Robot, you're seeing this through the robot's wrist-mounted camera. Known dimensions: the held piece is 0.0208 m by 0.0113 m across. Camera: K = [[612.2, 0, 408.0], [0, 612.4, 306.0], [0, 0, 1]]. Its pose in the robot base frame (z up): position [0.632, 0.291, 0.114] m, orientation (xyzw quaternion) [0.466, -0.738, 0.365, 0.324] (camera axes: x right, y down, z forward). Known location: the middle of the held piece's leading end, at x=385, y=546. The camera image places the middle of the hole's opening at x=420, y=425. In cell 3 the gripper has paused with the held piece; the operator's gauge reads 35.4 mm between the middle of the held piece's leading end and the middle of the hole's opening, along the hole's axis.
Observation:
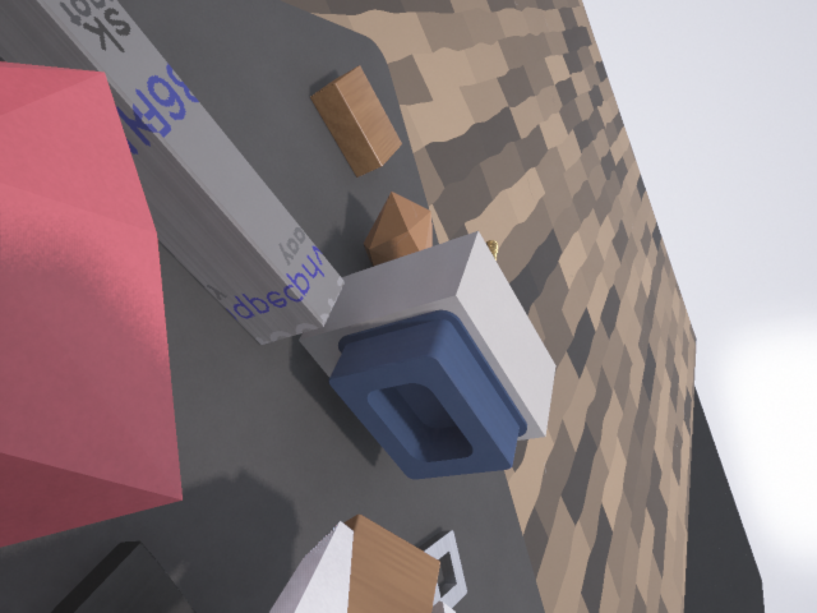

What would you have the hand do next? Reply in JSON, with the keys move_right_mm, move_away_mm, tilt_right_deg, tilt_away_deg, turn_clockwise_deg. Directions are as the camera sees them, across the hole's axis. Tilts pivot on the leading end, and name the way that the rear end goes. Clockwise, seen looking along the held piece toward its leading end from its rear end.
{"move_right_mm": -1.0, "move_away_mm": 6.0, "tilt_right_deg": -4, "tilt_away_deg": 2, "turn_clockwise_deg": 22}
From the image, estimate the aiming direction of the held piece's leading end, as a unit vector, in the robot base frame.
[0.41, -0.91, -0.07]
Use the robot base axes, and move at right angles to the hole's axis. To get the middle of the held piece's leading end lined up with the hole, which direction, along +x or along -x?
-x
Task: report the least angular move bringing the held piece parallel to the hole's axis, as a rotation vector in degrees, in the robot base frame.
[-4, -2, -1]
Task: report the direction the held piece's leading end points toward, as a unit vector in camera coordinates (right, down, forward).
[0.21, -0.63, 0.75]
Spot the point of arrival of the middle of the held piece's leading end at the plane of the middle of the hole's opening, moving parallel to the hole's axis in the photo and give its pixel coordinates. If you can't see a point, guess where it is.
x=429, y=412
